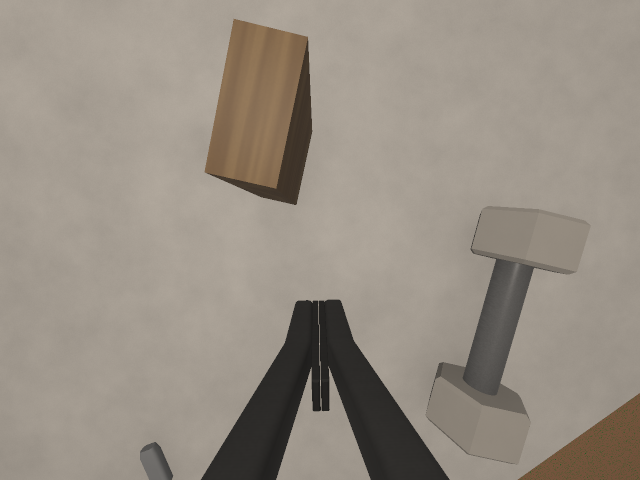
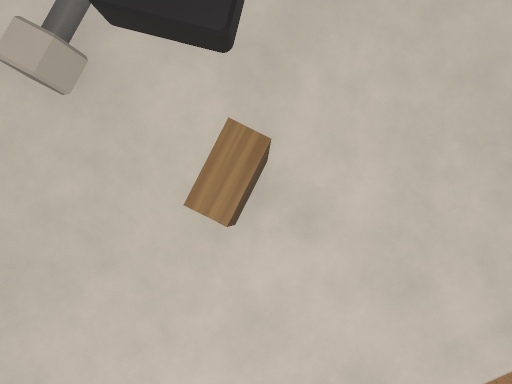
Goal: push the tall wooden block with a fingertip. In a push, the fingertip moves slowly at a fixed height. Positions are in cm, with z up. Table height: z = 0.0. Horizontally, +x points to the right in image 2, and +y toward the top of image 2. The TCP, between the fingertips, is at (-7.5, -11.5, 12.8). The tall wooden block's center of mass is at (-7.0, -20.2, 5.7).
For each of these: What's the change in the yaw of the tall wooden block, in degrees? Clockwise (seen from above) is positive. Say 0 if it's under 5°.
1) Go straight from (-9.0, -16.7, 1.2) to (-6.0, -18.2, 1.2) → 35
